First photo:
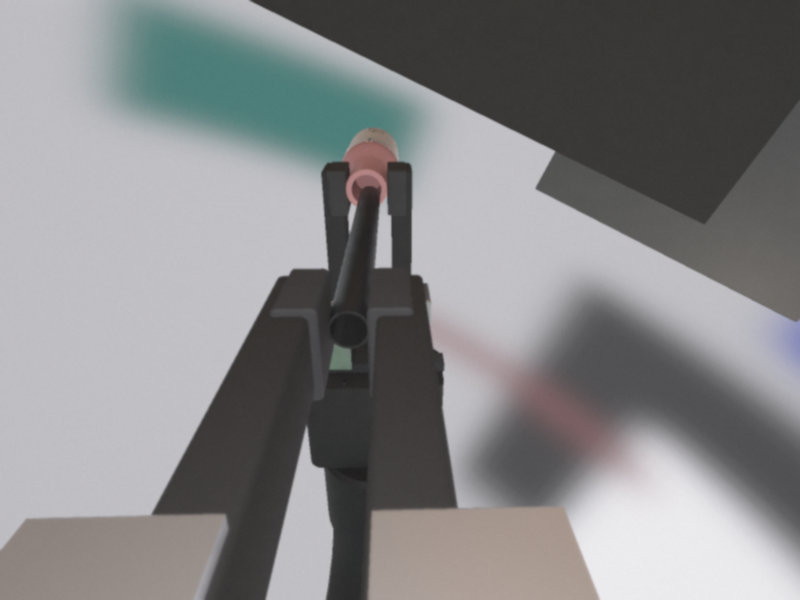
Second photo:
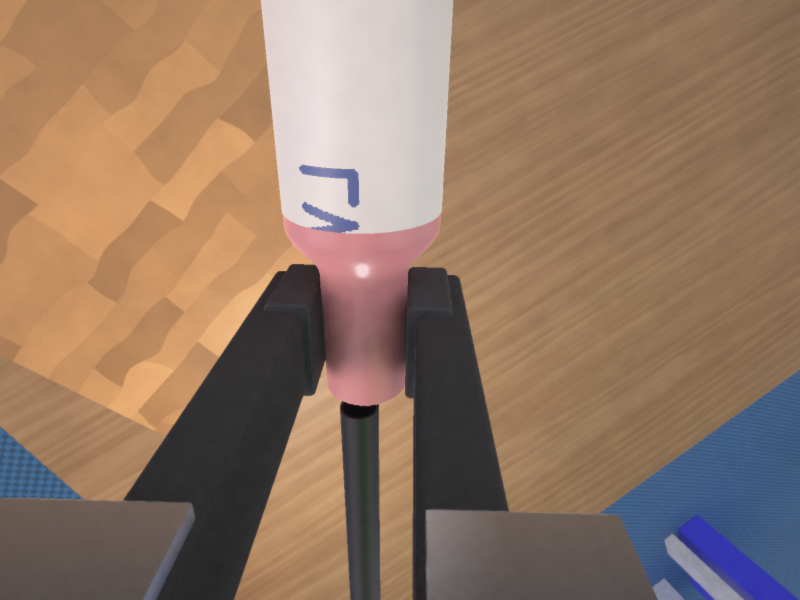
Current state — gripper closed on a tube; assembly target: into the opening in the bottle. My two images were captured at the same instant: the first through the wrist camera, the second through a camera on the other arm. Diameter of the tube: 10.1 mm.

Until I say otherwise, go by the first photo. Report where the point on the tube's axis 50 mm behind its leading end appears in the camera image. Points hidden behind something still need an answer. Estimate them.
[364, 227]
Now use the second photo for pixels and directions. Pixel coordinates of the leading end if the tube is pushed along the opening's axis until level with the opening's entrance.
[358, 384]
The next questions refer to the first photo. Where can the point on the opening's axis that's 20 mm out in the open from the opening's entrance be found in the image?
[364, 200]
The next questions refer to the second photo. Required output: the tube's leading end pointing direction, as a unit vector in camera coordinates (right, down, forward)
[0.02, -0.89, -0.45]
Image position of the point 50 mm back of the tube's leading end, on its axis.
[363, 534]
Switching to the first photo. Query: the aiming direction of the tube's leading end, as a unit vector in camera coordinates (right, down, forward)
[-0.03, -0.42, 0.91]
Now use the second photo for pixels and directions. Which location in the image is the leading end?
[359, 406]
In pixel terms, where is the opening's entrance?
[366, 380]
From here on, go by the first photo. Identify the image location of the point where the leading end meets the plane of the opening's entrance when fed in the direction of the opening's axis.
[370, 192]
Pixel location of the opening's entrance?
[366, 189]
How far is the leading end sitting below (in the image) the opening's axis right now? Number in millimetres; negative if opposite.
1.4
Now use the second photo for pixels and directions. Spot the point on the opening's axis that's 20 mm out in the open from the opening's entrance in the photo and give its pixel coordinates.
[367, 439]
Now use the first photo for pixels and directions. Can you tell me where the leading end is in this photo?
[369, 196]
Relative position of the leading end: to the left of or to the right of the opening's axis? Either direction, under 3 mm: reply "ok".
ok
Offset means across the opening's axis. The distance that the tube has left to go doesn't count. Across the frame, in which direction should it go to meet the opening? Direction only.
left
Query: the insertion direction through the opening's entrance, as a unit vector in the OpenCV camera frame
[-0.03, -0.42, 0.91]
